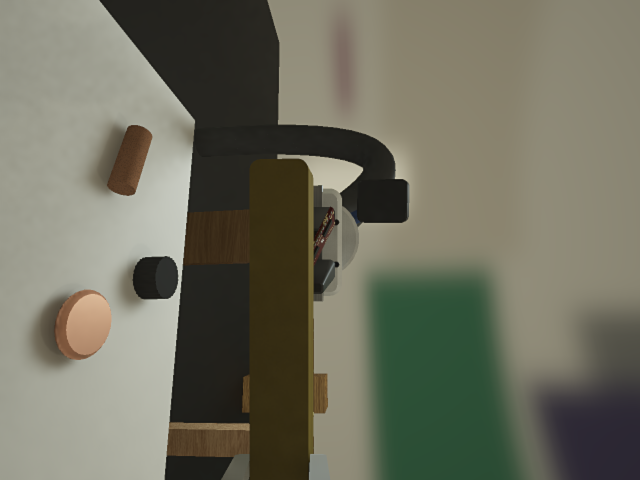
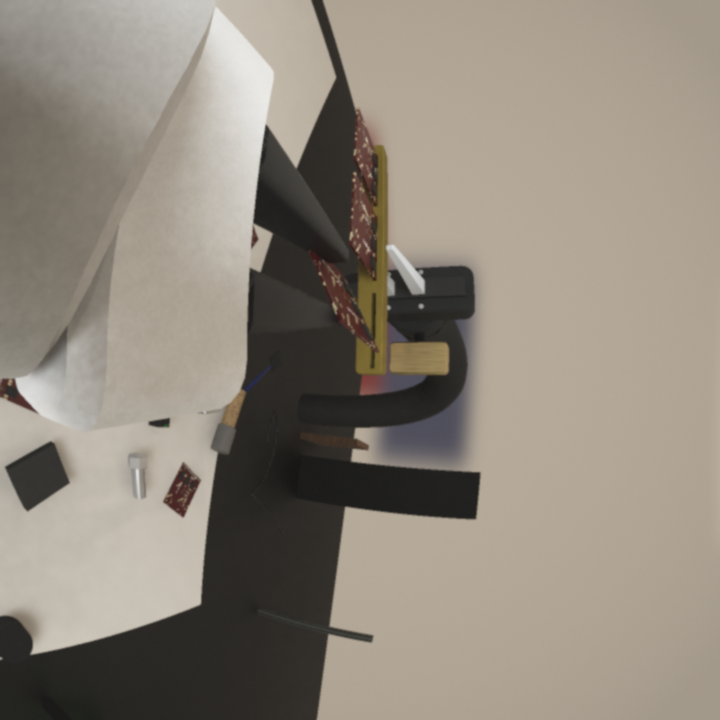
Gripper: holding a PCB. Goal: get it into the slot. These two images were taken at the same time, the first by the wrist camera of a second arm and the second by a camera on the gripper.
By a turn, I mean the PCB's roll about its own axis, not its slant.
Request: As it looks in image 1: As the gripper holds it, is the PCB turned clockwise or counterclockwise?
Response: clockwise
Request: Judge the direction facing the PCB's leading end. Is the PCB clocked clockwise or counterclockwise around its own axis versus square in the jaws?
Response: clockwise
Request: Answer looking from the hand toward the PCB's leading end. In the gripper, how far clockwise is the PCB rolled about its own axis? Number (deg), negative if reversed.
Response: -27
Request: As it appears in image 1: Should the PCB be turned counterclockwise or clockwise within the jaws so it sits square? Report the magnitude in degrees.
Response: 27 degrees counterclockwise
